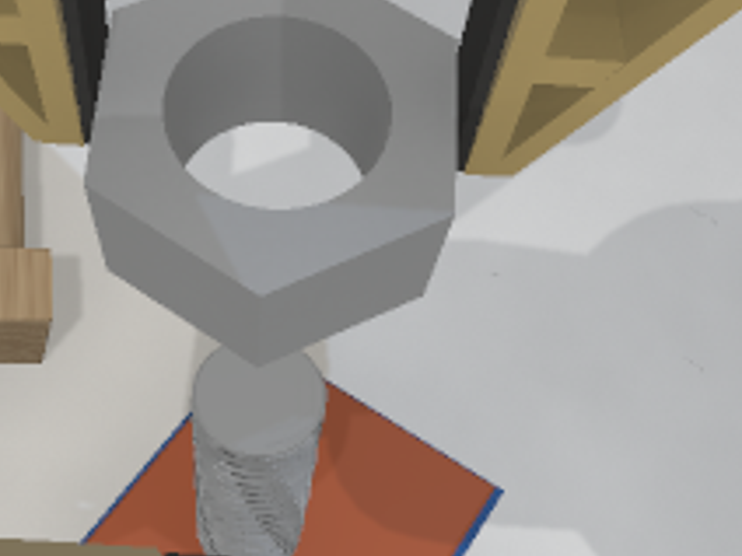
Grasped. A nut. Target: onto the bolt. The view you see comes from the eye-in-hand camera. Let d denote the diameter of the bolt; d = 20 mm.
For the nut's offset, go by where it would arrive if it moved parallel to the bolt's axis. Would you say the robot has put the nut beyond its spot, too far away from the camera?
No

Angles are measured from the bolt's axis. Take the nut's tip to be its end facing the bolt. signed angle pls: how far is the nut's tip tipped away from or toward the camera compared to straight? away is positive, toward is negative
+8°

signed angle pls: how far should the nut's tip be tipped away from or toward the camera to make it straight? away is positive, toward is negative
-8°

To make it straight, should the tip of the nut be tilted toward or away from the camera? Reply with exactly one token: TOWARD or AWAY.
TOWARD
